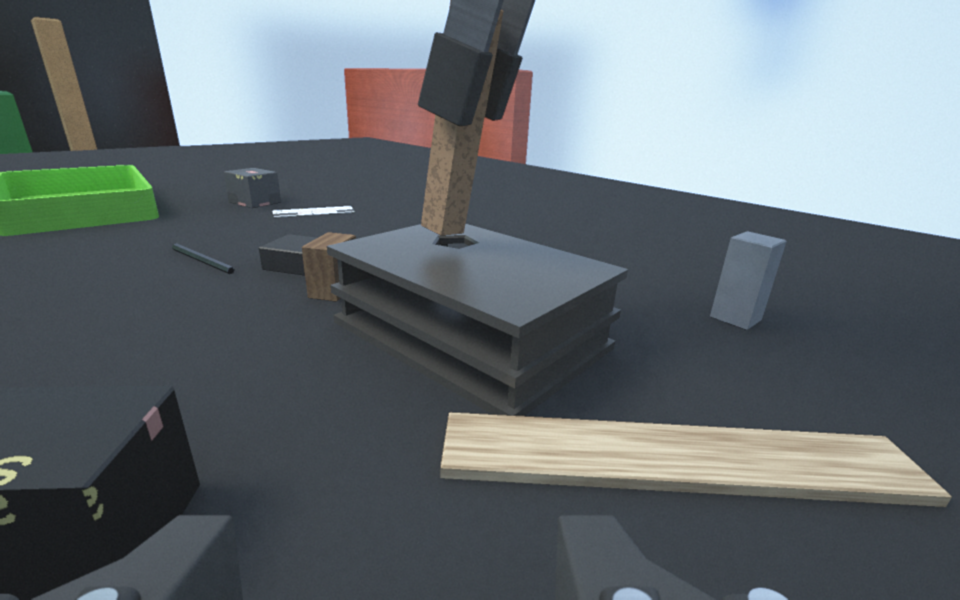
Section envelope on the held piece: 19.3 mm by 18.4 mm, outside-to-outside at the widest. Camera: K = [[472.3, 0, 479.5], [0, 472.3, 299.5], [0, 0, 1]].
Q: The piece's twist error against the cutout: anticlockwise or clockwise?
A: The twist error is clockwise.
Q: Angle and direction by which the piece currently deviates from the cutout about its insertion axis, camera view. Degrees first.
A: 13° clockwise
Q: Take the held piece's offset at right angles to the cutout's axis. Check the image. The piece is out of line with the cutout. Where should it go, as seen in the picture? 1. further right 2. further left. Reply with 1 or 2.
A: 1
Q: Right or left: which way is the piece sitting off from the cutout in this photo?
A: left
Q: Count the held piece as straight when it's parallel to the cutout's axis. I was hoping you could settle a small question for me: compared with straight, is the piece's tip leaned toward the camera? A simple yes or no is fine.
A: No
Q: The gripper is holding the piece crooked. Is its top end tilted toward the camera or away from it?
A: toward
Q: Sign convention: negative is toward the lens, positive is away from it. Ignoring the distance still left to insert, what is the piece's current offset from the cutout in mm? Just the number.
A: -5
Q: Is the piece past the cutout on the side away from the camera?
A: No
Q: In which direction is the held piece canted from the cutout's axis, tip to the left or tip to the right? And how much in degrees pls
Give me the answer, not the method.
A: left, 8 degrees
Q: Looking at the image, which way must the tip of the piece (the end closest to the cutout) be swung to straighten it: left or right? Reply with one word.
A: right
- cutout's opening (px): [454, 241]
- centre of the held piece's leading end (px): [443, 227]
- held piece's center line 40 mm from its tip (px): [456, 137]
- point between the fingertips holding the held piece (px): [462, 113]
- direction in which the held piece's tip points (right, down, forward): [-0.18, 0.85, 0.49]
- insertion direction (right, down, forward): [-0.04, 0.91, 0.41]
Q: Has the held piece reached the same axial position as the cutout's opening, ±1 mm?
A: no
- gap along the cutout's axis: 8 mm
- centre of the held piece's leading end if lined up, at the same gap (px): [455, 225]
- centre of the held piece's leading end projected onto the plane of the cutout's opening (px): [442, 244]
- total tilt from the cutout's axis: 10 degrees
